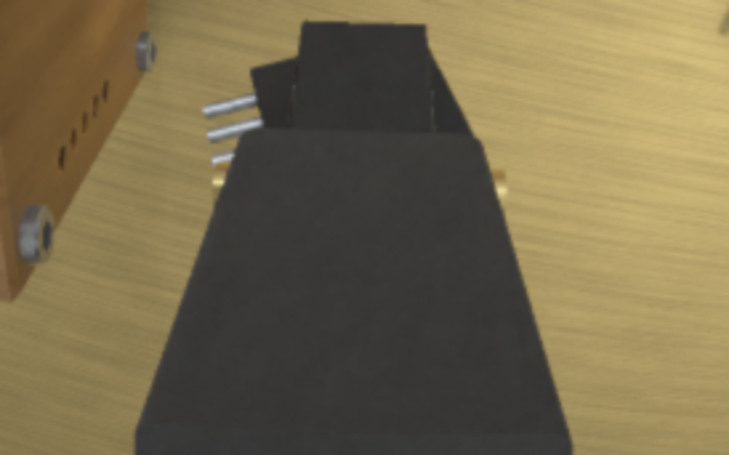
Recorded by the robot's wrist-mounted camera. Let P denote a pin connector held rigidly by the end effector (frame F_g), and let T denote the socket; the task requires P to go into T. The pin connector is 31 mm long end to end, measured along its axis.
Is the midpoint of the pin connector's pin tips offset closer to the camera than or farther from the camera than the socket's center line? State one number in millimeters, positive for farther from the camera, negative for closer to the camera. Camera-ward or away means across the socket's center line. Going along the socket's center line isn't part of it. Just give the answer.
-0.6

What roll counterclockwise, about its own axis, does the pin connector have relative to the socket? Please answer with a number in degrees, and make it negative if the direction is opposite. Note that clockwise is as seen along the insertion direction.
15

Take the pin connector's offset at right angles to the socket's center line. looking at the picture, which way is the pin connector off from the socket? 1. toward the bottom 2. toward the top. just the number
1

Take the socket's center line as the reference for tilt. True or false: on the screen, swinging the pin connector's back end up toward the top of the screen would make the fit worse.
True

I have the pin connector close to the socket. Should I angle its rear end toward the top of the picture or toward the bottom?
Bottom

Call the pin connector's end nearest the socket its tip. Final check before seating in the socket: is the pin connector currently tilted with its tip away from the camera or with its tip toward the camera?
It is tilted with its tip 4° toward the camera.

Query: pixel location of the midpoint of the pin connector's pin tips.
x=213, y=162

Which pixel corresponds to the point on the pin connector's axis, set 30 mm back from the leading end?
x=445, y=100

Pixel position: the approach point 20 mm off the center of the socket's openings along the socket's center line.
x=241, y=132

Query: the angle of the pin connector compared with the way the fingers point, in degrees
104°

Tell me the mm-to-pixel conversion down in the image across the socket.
7.8

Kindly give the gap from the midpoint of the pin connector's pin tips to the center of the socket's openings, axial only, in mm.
16.8 mm

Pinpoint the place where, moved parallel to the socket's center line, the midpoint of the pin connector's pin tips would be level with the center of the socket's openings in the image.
x=83, y=153
